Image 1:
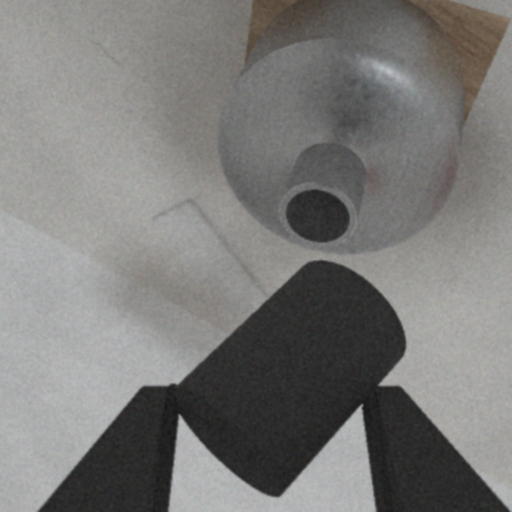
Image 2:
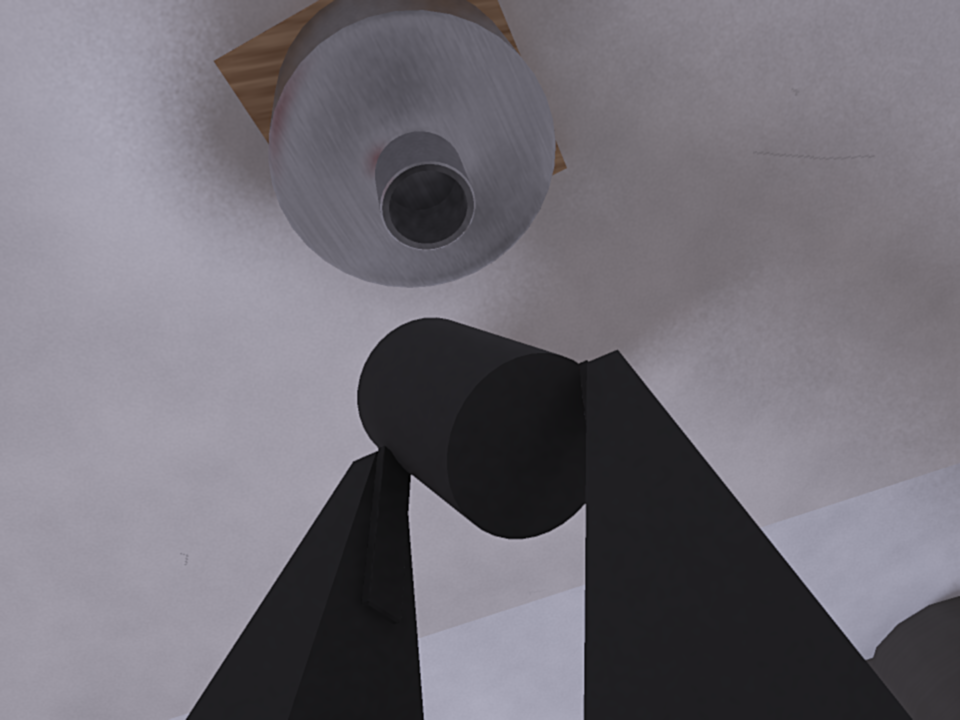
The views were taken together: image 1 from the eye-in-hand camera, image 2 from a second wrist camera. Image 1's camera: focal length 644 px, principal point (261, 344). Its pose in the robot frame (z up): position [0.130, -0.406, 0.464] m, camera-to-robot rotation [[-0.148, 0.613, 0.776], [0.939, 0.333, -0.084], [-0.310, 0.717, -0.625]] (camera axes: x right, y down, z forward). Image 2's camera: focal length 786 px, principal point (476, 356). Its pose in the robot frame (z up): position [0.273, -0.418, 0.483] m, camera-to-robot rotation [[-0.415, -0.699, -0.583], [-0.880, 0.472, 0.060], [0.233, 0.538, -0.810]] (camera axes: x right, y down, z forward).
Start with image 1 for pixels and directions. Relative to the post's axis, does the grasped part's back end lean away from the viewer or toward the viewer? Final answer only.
Away
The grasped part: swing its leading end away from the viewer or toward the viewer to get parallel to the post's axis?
Away
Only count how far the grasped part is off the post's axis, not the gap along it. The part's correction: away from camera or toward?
Away from the camera.
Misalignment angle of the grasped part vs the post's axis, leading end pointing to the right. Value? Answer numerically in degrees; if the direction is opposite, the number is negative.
27
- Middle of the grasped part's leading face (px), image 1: (350, 313)
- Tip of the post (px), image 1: (317, 217)
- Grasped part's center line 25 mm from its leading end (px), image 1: (247, 420)
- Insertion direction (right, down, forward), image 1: [0.24, -0.74, 0.63]
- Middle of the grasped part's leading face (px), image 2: (427, 390)
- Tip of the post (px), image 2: (428, 208)
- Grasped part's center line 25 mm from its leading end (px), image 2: (513, 436)
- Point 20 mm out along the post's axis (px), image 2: (443, 263)
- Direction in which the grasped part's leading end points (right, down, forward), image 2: [-0.46, -0.18, 0.87]
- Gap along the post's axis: 34 mm
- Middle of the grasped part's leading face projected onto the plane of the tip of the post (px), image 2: (406, 277)
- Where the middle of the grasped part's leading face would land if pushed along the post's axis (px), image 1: (376, 190)
